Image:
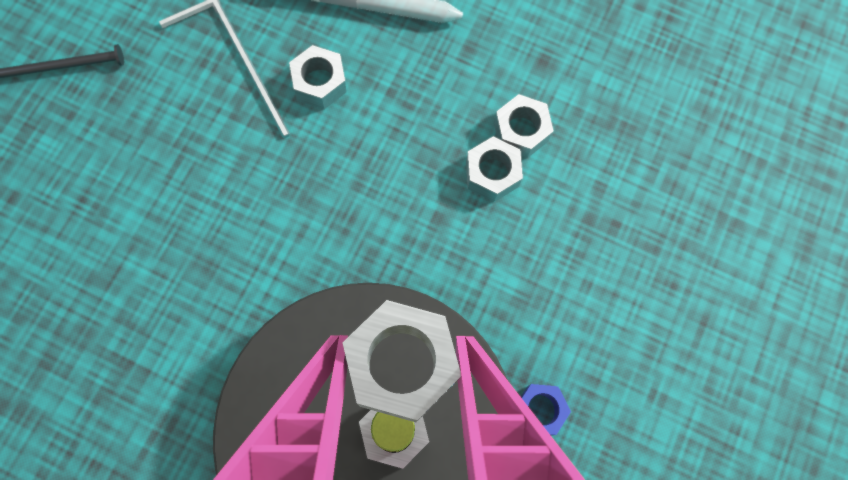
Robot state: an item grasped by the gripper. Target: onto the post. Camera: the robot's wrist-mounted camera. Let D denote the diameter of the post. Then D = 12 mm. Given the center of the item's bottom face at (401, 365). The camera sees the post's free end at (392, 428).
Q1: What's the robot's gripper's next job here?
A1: Move the item 2.2 mm left and 9.9 mm down in the image. Then slide it straight on.
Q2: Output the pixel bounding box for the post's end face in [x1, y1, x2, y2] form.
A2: [371, 406, 414, 450]
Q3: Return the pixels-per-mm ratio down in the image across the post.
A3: 3.9
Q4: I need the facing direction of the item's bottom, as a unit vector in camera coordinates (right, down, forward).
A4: [-0.03, 0.27, 0.96]
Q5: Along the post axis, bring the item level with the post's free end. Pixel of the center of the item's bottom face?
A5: (401, 390)
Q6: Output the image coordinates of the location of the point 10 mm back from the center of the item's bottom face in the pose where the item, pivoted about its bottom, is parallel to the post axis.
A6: (401, 359)
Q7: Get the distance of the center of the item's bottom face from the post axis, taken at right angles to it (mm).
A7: 10.1
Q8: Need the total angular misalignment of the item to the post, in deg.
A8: 0
